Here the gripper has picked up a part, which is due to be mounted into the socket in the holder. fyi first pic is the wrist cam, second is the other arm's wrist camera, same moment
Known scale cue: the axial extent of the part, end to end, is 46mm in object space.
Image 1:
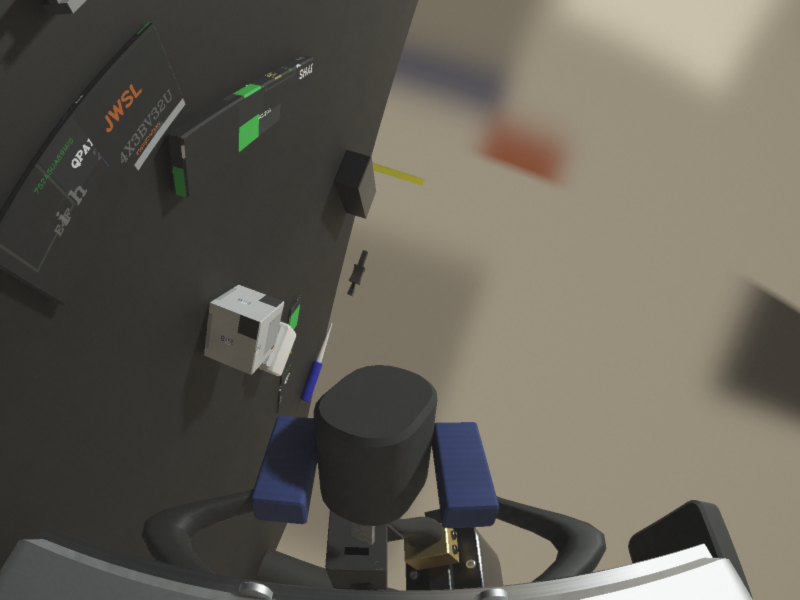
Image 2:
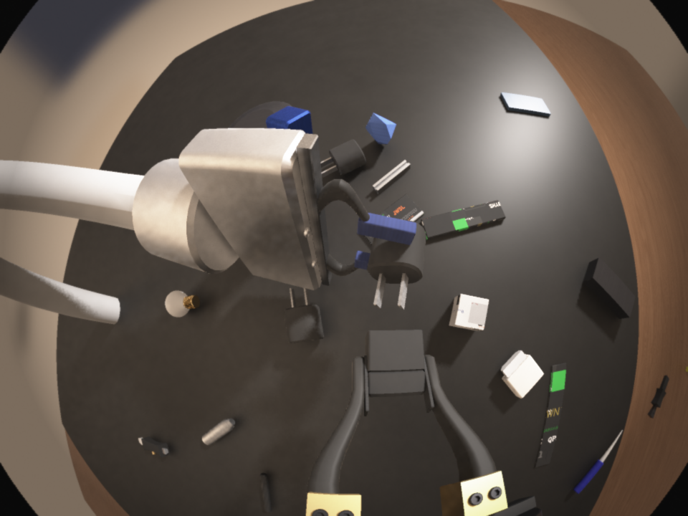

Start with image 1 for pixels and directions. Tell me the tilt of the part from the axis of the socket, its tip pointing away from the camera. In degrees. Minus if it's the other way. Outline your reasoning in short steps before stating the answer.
If it were straight, the part would be seen about 25° from end-on
It's seen about 37° from end-on
Its rear end leans 37 - 25 = 12° further from the camera, so its tip points nearer to the camera
Answer: -12
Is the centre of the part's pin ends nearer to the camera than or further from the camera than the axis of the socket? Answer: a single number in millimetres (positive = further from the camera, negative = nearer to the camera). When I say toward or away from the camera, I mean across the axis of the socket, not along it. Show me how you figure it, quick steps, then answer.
Image 1: tip at (374, 524), socket at (357, 533)
Image 2: tip at (388, 307), socket at (392, 334)
Let g be the gap along the axis, d the offset away from image 1's camera, and s the offset to the right in image 1
s ≈ 5.3 mm
In image 1 it looks 1.9 mm out along the axis: 0.4 g + 0.91 d - 0.04 s = 1.9
In image 2 it looks 13.4 mm out along the axis: 0.98 g - 0.06 d + 0.2 s = 13.4
Solving: g = 12.4 mm, d = -3.1 mm
Answer: -3.1
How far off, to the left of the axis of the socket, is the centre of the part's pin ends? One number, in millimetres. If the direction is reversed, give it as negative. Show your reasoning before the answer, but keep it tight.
Tip at (374, 524), socket at (357, 533)
Gap along the axis ≈ 12.4 mm
Pushed straight in, it lands at (375, 540)
Its miss has a component of 17.1 px to the right
Scale that way ≈ 3.23 px/mm
Offset = 17.1 / 3.23 = 5.3 mm
Answer: -5.3
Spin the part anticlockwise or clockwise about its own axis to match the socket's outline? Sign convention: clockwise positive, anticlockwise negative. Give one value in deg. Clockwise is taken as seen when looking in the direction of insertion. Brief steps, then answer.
Across its tip, its midline runs from (364, 520) to (384, 528)
Matched to the socket, that would run from (363, 523) to (385, 524)
So it's rolled about 28° clockwise
Answer: -28
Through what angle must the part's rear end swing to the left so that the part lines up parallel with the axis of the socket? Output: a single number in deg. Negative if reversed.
3
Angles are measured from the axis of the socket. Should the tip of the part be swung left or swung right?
It should be swung right.
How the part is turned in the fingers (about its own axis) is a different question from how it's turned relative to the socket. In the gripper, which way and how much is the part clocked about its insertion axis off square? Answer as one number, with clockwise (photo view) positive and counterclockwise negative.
28°
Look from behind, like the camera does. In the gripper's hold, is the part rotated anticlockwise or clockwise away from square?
It's rotated clockwise by 28 degrees.
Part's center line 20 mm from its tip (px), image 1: (375, 478)
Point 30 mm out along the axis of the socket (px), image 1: (350, 487)
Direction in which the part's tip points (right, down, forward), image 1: [-0.05, 0.92, 0.39]
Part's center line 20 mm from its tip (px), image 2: (394, 271)
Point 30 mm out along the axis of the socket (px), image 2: (389, 280)
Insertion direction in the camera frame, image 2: [-0.03, 0.87, -0.50]
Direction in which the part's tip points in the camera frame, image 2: [-0.23, 0.86, -0.46]
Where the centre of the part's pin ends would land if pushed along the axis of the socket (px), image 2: (389, 331)
